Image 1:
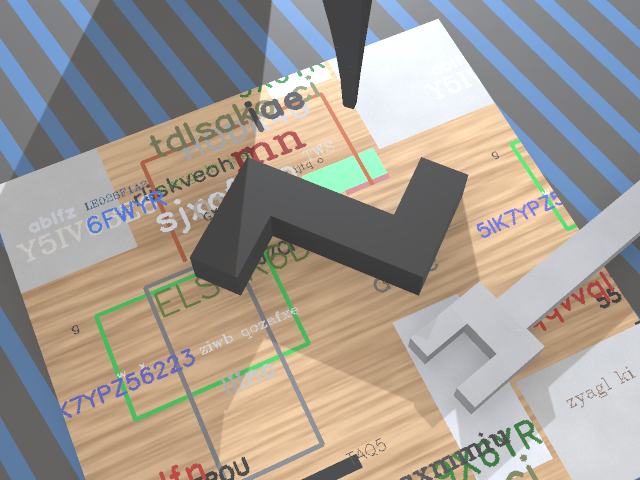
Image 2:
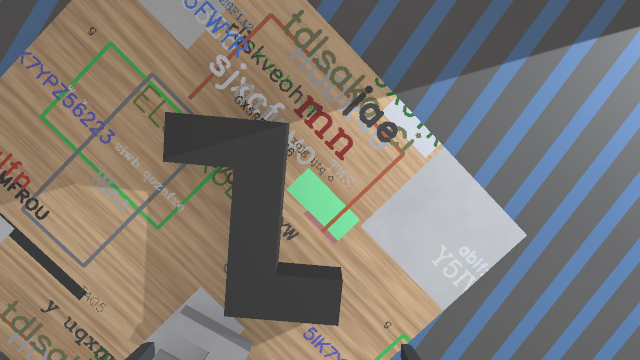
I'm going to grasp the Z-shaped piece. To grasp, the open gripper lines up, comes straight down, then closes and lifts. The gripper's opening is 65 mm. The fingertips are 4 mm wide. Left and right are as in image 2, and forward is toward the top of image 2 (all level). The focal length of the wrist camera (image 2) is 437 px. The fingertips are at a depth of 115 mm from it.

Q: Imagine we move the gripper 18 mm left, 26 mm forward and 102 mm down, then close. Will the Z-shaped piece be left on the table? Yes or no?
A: Yes
